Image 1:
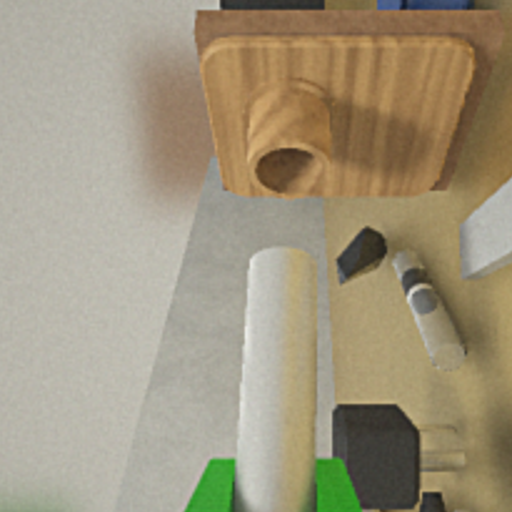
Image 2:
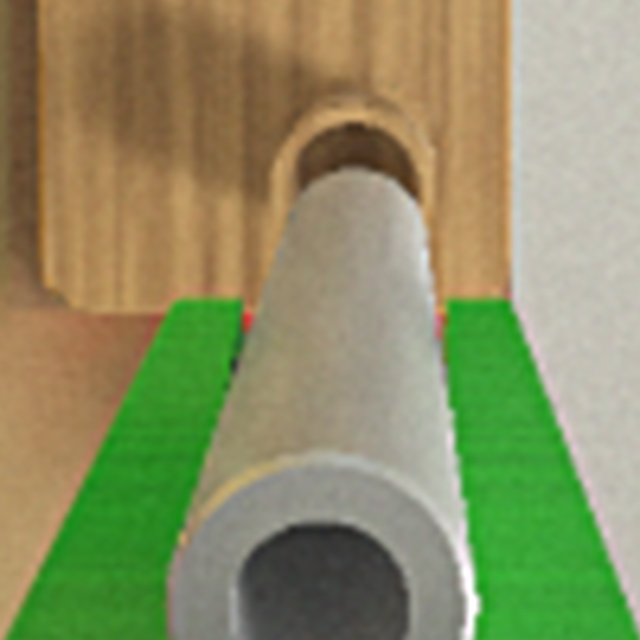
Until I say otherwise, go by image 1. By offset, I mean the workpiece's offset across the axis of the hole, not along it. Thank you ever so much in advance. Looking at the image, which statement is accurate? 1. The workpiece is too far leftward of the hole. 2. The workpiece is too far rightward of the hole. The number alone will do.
1
